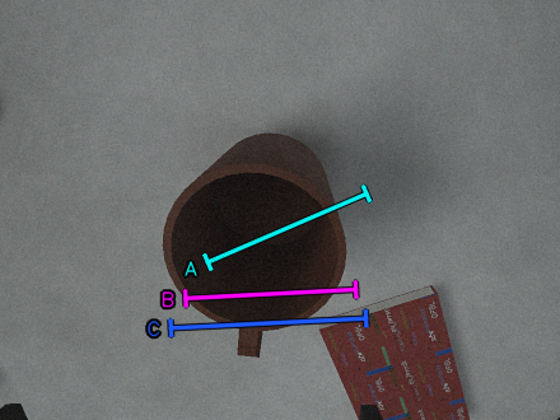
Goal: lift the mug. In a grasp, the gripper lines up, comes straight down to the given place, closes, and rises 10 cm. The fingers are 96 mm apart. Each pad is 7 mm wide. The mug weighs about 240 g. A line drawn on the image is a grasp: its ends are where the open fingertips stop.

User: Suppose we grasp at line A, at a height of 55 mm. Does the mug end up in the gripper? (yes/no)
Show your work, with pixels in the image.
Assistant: Open fingertips: [207, 262] and [366, 193]
Way in: clear.
The fingers overlap it by 46 mm from their tips.
Width at the pads: 76 mm
Once gripped, the pads press on it about 10° from head-on.
Weight: about 240 g
Center of mass: [264, 224], 4 mm horizontally from the middle of where it's gripped
The pads can hold that.
Answer: yes
